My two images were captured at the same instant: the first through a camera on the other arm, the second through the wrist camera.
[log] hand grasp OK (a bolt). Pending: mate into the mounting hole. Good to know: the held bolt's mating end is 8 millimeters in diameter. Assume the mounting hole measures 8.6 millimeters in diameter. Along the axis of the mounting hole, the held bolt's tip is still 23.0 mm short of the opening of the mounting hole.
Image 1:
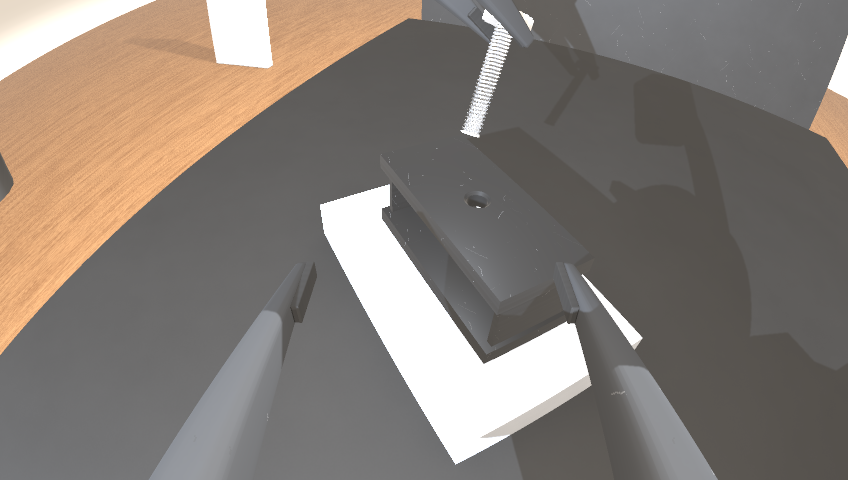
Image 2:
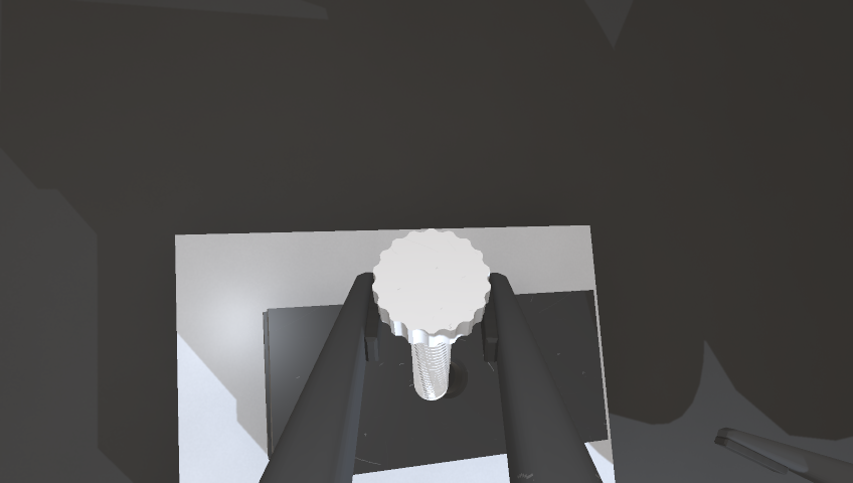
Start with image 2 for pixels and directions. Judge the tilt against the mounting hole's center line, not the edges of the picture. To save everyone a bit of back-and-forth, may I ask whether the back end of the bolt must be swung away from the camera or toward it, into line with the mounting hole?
Away
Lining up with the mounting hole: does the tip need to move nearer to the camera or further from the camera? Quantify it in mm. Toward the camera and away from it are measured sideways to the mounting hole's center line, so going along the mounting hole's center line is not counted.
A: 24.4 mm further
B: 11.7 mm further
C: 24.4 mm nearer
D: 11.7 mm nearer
B
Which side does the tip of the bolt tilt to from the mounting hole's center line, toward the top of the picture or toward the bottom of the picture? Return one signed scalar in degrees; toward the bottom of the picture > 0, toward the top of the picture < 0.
+19
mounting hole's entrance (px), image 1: [477, 199]
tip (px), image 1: [469, 134]
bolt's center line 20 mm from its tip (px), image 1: [486, 85]
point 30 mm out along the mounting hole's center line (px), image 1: [486, 133]
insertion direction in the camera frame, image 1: [-0.05, 0.72, 0.69]
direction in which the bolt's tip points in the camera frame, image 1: [-0.30, 0.91, 0.30]
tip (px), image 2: [431, 384]
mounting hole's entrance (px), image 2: [448, 377]
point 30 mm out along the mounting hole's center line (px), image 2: [491, 387]
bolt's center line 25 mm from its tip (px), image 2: [431, 341]
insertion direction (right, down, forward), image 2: [-0.29, 0.13, 0.95]
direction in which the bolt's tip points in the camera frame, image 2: [0.01, 0.53, 0.85]
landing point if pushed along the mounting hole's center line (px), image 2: [405, 376]
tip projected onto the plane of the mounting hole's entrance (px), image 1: [464, 182]
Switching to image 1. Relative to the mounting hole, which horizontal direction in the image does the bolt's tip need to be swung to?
Right
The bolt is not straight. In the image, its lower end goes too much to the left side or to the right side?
left
